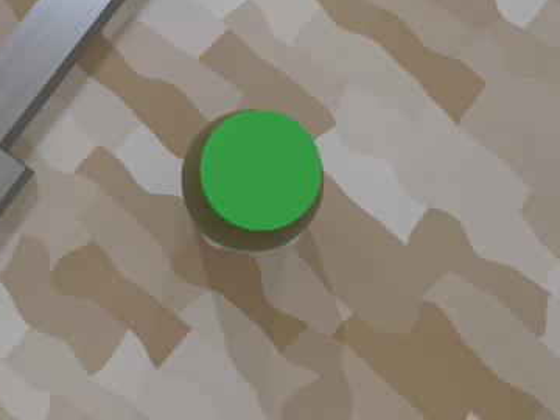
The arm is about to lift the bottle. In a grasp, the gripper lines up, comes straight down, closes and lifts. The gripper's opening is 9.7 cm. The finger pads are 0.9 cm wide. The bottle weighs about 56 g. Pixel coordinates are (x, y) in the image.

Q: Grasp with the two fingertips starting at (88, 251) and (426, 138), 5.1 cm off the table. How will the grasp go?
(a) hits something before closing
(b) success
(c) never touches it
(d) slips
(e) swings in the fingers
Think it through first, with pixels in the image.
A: Way in: clear.
The fingers overlap it by 2.7 cm from their tips.
Width at the pads: 3.7 cm
Once gripped, the pads press on it head-on.
Weight: about 56 g
Center of mass: (247, 185), 0.4 cm horizontally from the middle of where it's gripped
The pads can hold that.
Answer: b
